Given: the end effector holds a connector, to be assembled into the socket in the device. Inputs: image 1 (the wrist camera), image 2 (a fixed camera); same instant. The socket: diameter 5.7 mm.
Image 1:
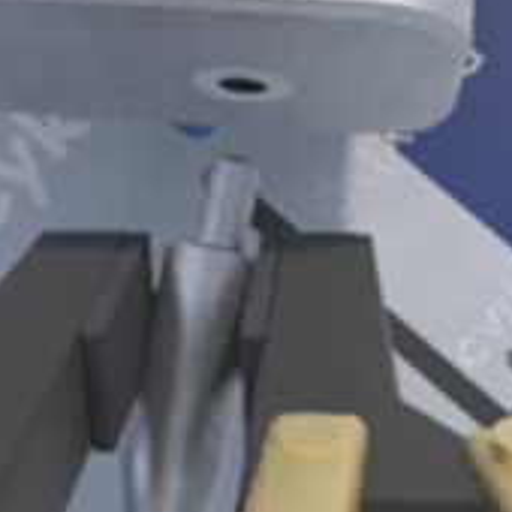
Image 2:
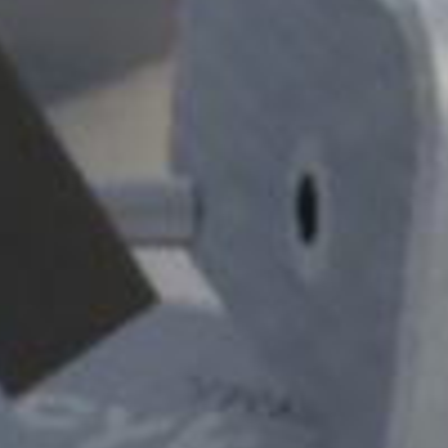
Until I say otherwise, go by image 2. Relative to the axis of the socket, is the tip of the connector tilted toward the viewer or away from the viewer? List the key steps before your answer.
Tip at (198, 212)
10 mm back along its center line: (69, 211)
If it were straight, that would be at (71, 217)
The difference has a component of 3.6 px away from the viewer
At about 3.22 px/mm, that's 3.6 / 3.22 = 1.1 mm
Its tail end leans asin(1.1 / 10) = 6° that way, so its tip points toward the viewer
=> Toward
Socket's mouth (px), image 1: (243, 85)
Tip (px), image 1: (236, 160)
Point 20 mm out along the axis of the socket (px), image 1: (227, 261)
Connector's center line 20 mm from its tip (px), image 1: (199, 338)
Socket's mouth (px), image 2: (307, 209)
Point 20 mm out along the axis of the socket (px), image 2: (55, 218)
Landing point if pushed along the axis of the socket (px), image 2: (307, 208)
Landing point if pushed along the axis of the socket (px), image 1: (243, 85)
